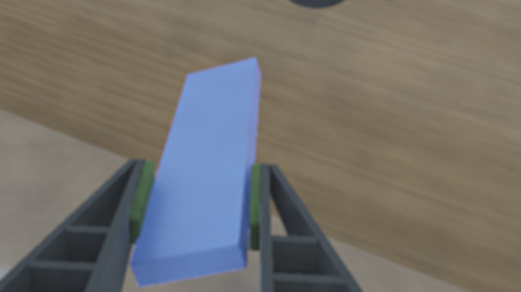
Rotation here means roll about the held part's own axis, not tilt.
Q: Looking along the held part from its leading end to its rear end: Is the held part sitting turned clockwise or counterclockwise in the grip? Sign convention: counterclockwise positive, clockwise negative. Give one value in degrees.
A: -17
